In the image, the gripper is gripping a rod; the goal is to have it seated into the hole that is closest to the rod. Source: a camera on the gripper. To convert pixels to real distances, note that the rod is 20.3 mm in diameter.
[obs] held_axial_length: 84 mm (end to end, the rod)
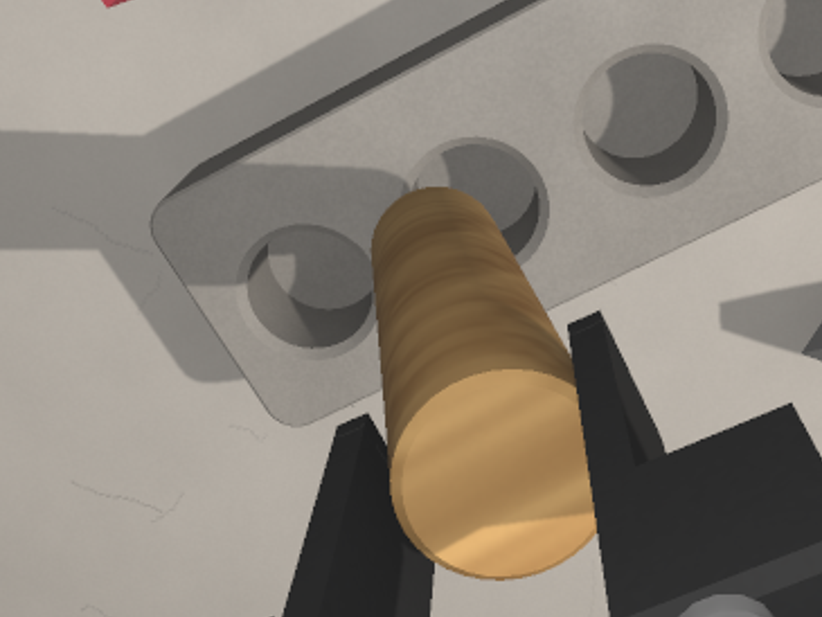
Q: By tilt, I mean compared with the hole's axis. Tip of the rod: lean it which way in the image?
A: Right

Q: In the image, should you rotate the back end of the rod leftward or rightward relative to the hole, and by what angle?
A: Leftward, 7°

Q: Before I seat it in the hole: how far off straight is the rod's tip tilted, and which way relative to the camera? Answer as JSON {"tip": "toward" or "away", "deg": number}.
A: {"tip": "away", "deg": 5}

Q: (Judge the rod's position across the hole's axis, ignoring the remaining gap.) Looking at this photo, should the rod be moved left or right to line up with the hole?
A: It should be moved right.

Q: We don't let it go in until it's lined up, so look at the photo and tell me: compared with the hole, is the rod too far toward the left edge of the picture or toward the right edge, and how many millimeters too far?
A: Toward the left edge, 5.5 mm

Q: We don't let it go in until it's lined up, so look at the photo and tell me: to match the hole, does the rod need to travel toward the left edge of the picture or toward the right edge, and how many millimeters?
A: Toward the right edge, 5.5 mm

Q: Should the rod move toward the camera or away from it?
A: toward
